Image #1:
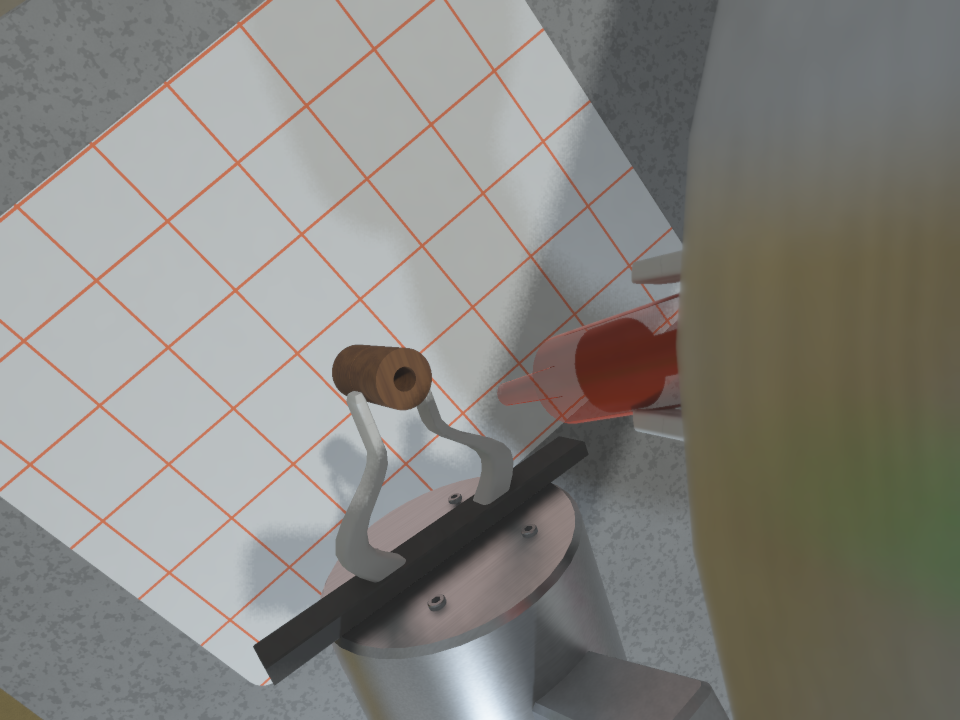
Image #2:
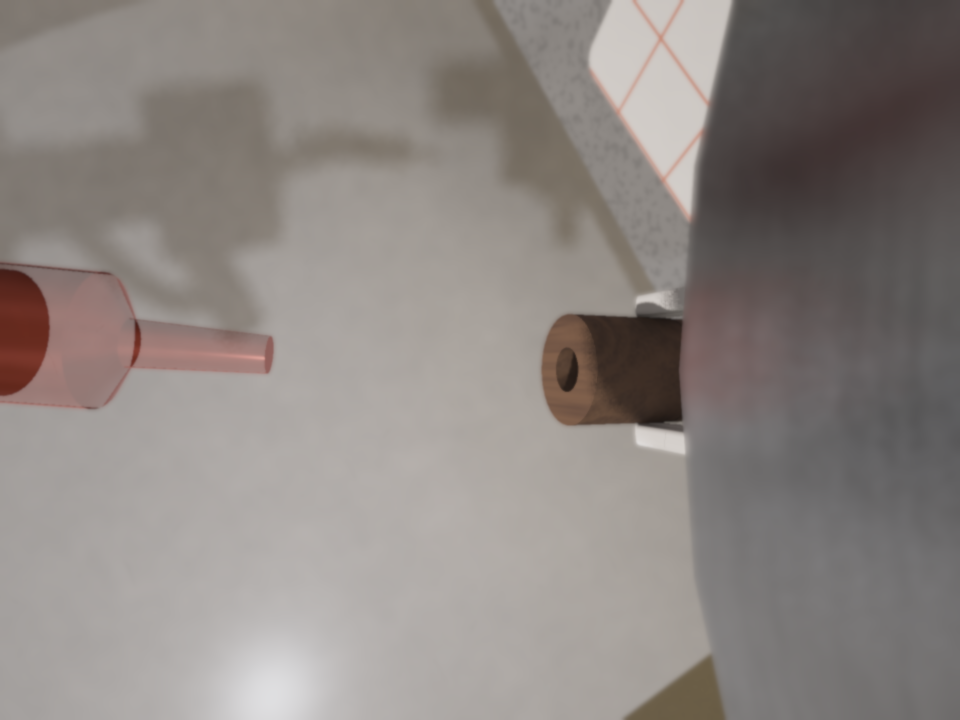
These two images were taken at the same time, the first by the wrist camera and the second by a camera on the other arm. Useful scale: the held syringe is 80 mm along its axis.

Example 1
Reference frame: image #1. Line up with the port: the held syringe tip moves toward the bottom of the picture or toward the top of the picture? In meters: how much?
0.0004 m down
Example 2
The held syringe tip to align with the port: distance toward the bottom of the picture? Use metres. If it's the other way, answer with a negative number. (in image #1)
0.0004
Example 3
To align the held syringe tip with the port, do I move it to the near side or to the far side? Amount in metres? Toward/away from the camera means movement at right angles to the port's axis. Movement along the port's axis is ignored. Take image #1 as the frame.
0.0017 m to the near side
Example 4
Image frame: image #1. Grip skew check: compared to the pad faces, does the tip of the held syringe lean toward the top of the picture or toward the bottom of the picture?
Down
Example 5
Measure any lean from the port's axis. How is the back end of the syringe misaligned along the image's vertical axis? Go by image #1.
Tilted up
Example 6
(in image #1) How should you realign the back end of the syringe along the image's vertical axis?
Tilt it down
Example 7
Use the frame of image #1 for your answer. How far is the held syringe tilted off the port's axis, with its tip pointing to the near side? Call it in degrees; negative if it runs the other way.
-3.6
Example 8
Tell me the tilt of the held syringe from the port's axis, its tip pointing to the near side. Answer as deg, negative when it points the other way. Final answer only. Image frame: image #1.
-3.6
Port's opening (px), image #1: (404, 379)
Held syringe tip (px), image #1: (506, 394)
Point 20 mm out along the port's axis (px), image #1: (445, 385)
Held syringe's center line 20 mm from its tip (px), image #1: (572, 377)
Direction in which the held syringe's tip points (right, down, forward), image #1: [-0.55, 0.19, 0.81]
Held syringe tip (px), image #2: (269, 354)
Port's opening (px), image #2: (566, 369)
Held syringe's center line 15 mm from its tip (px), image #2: (136, 343)
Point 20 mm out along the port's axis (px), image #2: (436, 368)
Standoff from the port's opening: 0.0411 m
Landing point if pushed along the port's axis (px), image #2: (568, 358)
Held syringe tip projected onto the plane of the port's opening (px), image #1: (410, 378)
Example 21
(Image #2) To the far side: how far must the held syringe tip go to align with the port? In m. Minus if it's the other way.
0.0006
